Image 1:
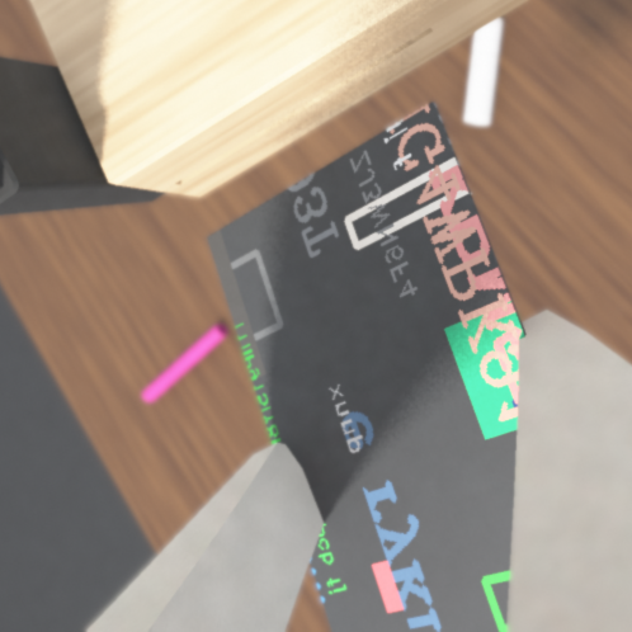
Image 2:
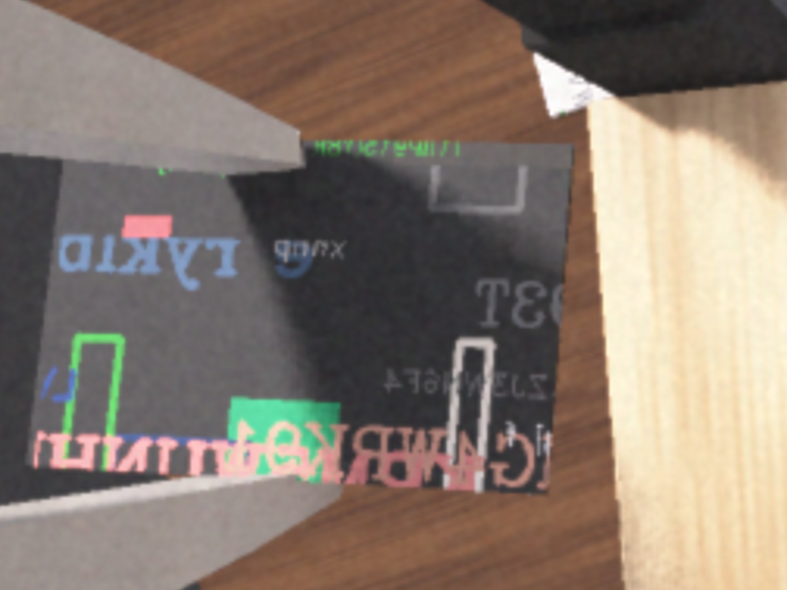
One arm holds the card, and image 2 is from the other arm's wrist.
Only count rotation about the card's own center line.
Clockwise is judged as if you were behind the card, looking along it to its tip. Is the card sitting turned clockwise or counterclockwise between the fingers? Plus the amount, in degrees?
13° counterclockwise
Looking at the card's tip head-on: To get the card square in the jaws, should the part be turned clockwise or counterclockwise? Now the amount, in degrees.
13° counterclockwise
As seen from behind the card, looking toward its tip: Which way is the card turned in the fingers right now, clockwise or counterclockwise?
Counterclockwise
